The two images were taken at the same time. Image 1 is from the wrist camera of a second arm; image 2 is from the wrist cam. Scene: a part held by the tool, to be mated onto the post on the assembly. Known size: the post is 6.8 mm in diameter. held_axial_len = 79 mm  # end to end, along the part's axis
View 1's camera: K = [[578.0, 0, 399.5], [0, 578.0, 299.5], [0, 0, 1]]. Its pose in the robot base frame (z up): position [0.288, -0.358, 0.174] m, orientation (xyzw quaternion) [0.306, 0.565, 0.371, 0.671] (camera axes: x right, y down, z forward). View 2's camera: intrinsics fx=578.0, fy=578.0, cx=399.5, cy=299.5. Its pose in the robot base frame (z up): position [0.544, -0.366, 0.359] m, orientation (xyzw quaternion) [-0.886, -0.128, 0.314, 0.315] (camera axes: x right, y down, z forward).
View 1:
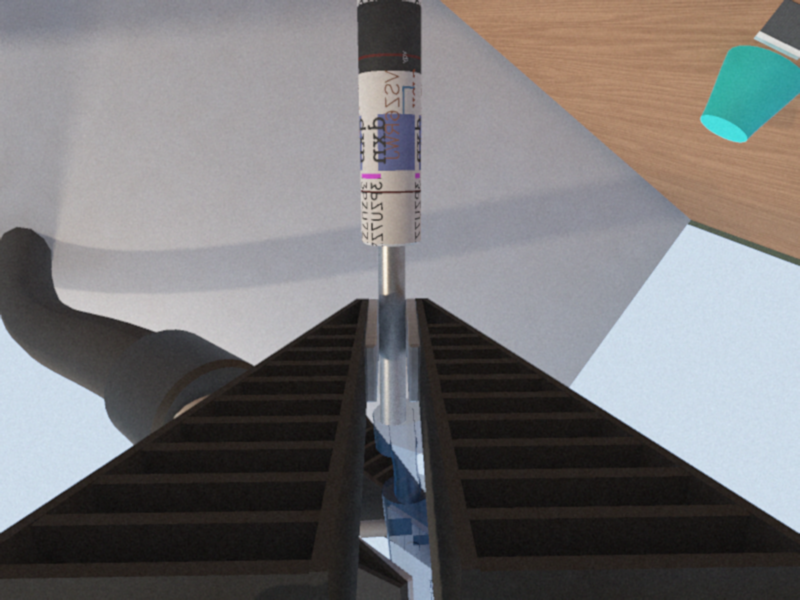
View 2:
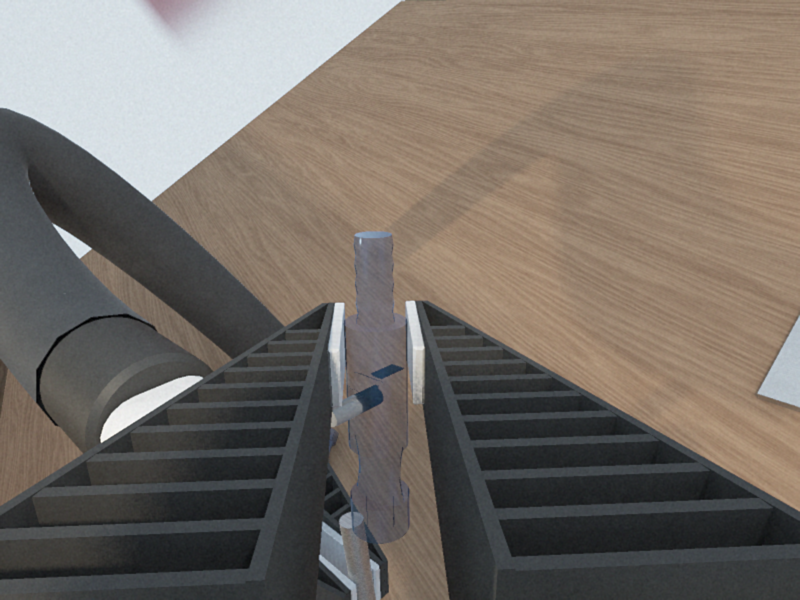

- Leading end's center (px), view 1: (400, 410)
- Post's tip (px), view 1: (393, 419)
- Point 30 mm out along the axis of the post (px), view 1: (394, 520)
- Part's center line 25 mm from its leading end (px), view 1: (407, 487)
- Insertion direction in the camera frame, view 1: [-0.01, -0.97, -0.24]
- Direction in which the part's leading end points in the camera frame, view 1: [-0.09, -0.95, -0.29]
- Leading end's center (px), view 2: (380, 524)
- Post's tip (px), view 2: (351, 519)
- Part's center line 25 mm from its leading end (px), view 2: (378, 442)
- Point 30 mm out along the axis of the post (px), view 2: (335, 426)
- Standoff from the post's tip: 2.2 mm
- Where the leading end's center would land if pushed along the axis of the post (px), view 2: (381, 531)
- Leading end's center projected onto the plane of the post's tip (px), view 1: (400, 403)
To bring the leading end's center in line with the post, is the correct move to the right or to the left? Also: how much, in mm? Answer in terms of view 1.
1.9 mm left
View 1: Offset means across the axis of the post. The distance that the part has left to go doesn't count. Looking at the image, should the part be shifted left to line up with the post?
Yes
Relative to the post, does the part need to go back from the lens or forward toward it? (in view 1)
Forward toward the lens, 10.3 mm.
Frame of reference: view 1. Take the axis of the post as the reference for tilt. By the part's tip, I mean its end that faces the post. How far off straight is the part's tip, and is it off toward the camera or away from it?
3°, toward the camera
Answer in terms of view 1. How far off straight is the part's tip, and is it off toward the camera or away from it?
3°, toward the camera
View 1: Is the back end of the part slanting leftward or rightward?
It slants rightward.
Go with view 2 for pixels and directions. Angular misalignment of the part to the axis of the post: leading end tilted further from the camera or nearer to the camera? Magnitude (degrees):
0°
